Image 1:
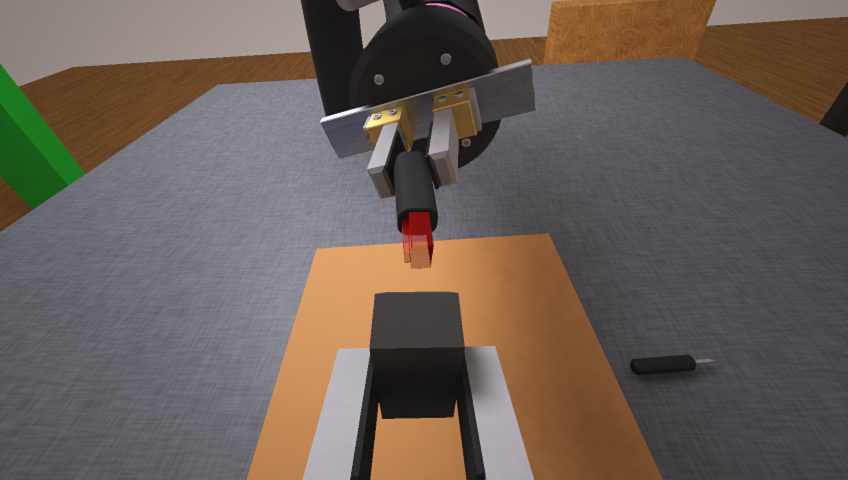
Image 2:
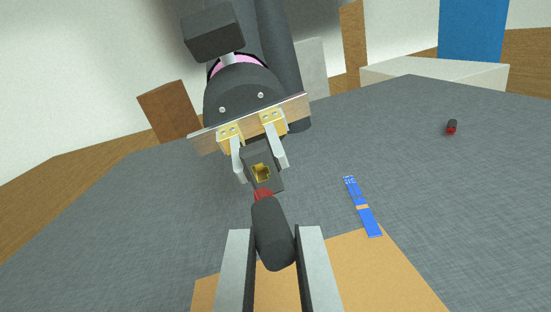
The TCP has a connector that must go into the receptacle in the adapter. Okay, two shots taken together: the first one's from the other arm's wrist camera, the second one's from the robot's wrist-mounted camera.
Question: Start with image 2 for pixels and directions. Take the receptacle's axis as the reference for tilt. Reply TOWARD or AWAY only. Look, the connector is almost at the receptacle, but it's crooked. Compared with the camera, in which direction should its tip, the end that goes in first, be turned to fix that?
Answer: TOWARD
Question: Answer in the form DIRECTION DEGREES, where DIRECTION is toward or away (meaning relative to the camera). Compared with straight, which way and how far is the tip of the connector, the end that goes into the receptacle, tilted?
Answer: away 8
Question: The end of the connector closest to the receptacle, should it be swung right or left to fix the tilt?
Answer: It should be swung right.
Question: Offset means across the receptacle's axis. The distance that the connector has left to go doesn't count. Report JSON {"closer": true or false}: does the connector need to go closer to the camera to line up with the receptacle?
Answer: {"closer": true}
